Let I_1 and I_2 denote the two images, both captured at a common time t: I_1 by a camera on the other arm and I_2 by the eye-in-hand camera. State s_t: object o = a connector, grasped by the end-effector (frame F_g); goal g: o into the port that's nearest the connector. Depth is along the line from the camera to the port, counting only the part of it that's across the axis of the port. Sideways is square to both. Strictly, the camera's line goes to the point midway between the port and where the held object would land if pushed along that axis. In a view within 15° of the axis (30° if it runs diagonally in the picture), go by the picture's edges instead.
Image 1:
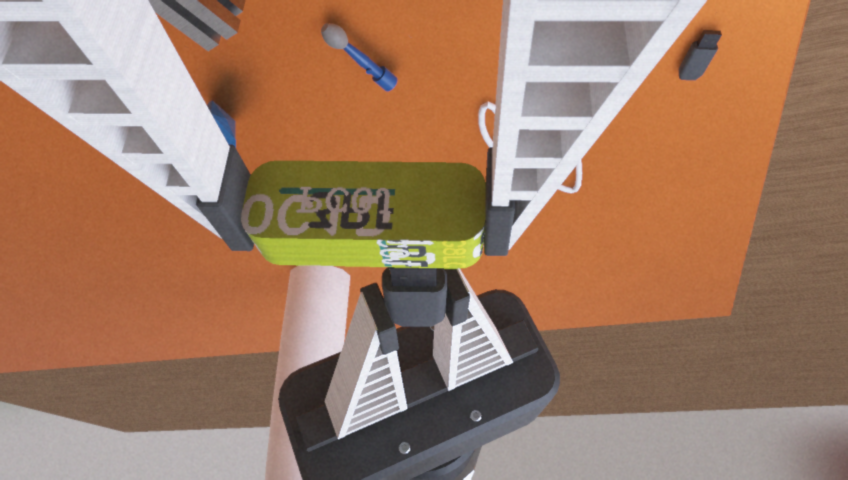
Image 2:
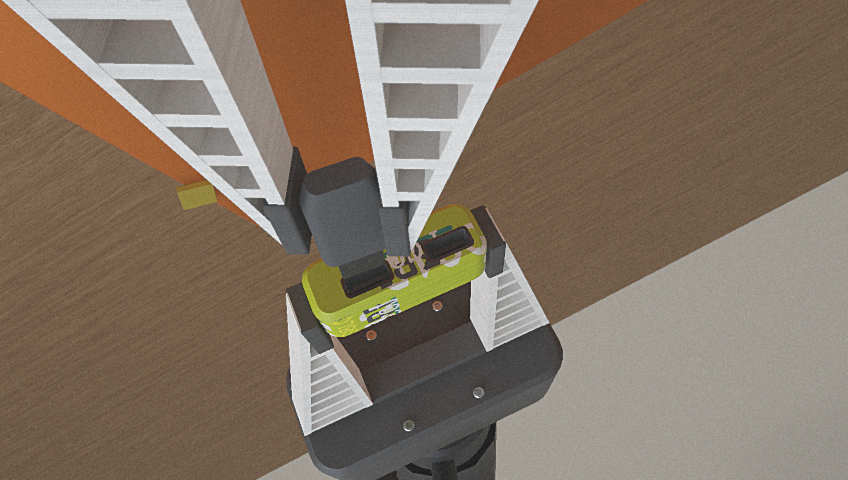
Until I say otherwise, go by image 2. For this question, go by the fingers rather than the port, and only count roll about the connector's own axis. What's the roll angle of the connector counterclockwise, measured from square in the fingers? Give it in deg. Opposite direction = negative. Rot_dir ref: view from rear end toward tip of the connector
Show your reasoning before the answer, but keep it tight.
Across its tip, its midline runs from (340, 272) to (383, 257)
Square in the fingers, that would run from (339, 264) to (384, 265)
So it's rolled about 24° counterclockwise
So: 24

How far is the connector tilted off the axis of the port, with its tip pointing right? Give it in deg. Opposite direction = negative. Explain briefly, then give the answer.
Tip at (361, 264)
30 mm back along its center line: (346, 209)
If it were straight, that would be at (340, 211)
The difference has a component of 6.5 px right
At about 4.53 px/mm, that's 6.5 / 4.53 = 1.4 mm
Its rear end leans asin(1.4 / 30) = 3° that way, so its tip points left
So: -3

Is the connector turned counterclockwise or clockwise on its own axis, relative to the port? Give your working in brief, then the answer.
Across its tip, its midline runs from (340, 272) to (383, 257)
Matched to the port, that would run from (340, 273) to (382, 256)
So it's rolled about 2° clockwise
So: clockwise
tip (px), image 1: (413, 260)
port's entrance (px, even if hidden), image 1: (410, 242)
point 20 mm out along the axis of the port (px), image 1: (416, 275)
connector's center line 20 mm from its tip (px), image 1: (414, 289)
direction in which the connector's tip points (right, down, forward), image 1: [0.01, -0.45, -0.89]
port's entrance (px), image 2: (367, 278)
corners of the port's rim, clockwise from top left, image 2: (343, 280), (384, 262), (391, 277), (349, 295)
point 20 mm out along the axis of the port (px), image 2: (355, 249)
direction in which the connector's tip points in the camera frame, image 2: [0.01, 0.45, 0.89]
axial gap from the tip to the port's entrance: 10.1 mm
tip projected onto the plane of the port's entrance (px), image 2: (367, 278)
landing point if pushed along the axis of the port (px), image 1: (410, 243)
